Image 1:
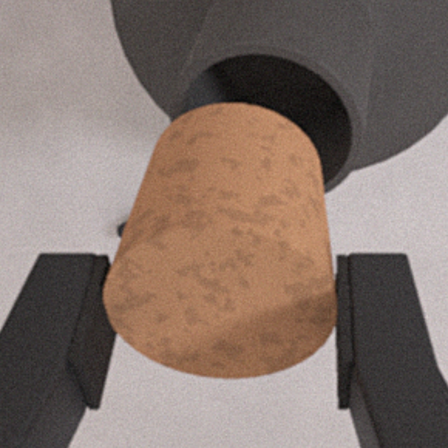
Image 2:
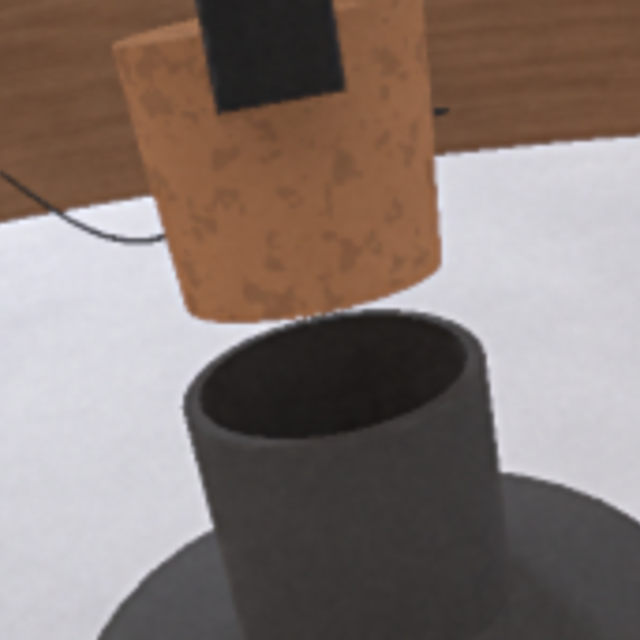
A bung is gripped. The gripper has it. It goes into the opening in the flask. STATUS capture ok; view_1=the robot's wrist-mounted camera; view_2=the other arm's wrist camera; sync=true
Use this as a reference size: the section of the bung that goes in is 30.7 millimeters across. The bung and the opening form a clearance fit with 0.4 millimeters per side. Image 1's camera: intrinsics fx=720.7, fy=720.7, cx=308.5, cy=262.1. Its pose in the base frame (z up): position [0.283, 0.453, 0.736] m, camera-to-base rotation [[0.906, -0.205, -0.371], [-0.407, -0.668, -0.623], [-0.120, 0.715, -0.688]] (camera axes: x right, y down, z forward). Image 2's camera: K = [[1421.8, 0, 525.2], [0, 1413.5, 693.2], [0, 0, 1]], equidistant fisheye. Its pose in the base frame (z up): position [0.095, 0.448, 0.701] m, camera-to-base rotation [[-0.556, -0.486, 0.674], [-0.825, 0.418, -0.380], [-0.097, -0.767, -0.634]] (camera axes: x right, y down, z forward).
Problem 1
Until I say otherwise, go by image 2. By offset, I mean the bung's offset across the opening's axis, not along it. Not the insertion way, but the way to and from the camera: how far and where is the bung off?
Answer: 2.9 mm too close to the camera
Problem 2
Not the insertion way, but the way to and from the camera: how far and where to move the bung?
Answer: 2.9 mm farther from the camera
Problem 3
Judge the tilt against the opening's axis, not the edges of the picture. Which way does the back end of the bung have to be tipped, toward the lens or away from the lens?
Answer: Toward the lens
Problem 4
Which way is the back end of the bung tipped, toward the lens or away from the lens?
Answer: Away from the lens
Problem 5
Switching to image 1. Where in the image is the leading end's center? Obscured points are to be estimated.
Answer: [236, 175]
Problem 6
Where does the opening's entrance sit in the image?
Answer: [265, 132]
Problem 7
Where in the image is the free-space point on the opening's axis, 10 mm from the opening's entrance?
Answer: [256, 166]
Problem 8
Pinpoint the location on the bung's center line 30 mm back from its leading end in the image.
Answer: [221, 311]
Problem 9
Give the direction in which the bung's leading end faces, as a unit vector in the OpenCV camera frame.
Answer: [0.00, -0.72, 0.69]
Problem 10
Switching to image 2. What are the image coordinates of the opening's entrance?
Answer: [332, 371]
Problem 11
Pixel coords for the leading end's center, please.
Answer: [313, 280]
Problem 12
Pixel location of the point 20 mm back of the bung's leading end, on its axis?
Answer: [281, 104]
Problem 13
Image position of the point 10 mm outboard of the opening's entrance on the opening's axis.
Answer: [317, 293]
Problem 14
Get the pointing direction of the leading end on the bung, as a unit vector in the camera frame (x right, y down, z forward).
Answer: [0.12, 0.84, 0.54]
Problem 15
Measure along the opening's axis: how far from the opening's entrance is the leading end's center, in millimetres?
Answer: 12.8 mm
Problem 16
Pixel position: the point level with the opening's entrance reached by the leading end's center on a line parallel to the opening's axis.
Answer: [332, 382]
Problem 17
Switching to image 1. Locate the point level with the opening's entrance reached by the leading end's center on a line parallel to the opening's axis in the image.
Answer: [250, 130]
